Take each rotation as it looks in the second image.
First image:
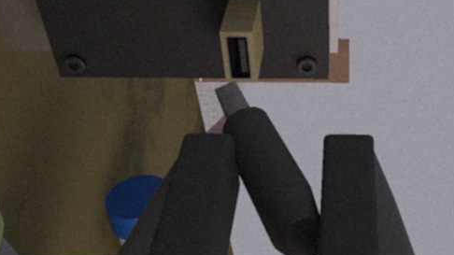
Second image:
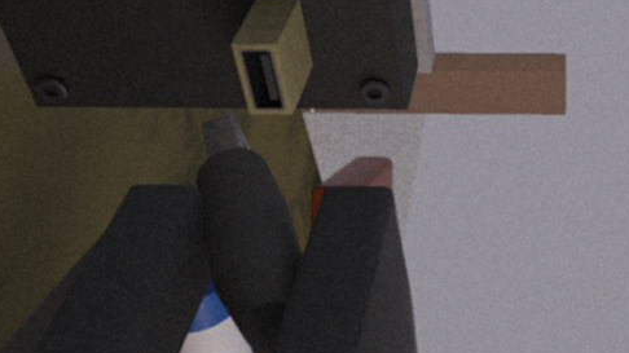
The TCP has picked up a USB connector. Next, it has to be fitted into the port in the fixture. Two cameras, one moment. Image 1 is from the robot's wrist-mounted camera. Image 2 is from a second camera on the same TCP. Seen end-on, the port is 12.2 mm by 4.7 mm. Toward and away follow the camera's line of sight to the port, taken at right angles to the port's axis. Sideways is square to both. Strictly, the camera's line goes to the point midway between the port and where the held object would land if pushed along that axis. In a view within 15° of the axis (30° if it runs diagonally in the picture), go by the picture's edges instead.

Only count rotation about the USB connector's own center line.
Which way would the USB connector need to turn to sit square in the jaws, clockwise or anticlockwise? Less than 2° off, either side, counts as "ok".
Clockwise
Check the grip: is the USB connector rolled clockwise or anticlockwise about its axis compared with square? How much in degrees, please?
Anticlockwise, 12°
